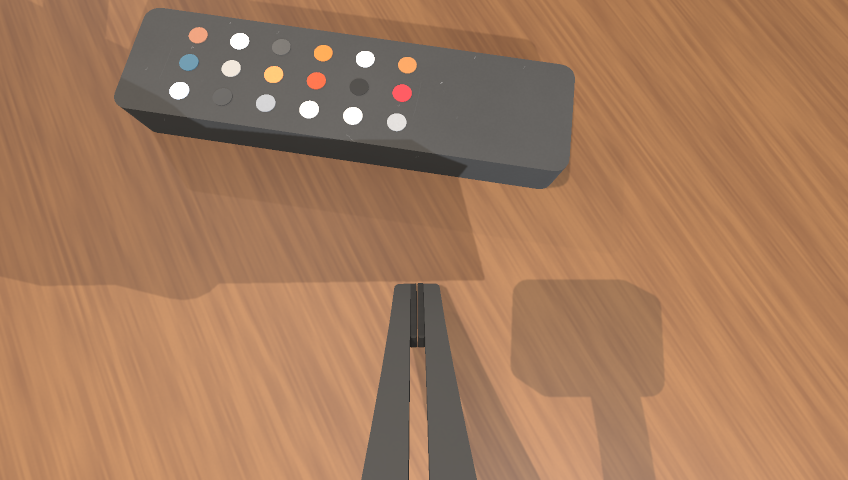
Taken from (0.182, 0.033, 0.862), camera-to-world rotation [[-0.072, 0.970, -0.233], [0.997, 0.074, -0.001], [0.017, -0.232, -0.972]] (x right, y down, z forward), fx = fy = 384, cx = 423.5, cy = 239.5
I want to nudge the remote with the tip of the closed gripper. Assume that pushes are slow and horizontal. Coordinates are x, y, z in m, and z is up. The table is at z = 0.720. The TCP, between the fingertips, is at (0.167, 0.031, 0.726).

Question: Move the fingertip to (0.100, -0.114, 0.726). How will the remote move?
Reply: It slides along with almost no turn.

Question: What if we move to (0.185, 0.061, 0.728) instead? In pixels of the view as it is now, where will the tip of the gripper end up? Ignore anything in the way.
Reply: (499, 347)
